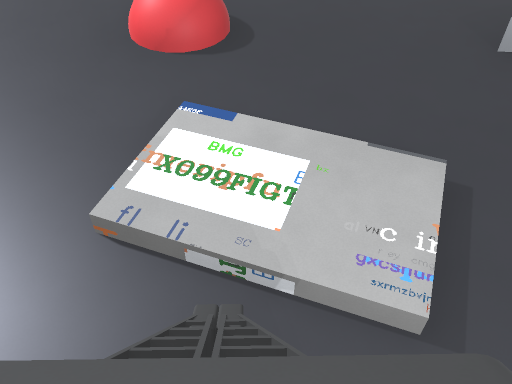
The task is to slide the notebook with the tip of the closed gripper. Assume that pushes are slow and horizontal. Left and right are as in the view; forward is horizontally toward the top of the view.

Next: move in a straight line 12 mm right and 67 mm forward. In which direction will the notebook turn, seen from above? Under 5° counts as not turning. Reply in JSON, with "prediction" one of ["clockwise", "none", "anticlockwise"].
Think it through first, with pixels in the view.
The push goes from (219, 322) to (253, 190).
In the view, it goes mostly up.
The center of mass is at (278, 194).
The push's line passes left of the center of mass.
Pushing up, left of the center of mass, turns it clockwise.
Answer: {"prediction": "clockwise"}
